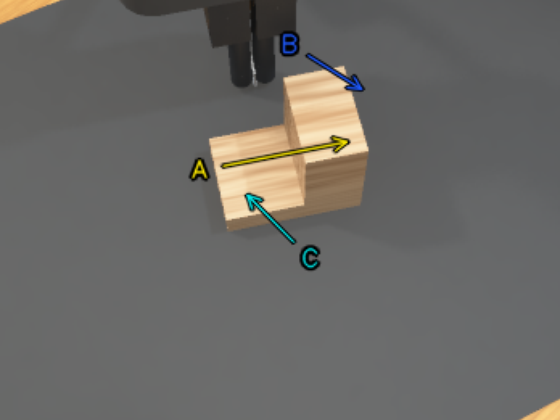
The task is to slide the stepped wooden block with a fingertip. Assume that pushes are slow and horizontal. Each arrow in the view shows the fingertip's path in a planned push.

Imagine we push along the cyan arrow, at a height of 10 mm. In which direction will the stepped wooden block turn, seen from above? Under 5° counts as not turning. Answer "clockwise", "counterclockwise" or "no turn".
clockwise
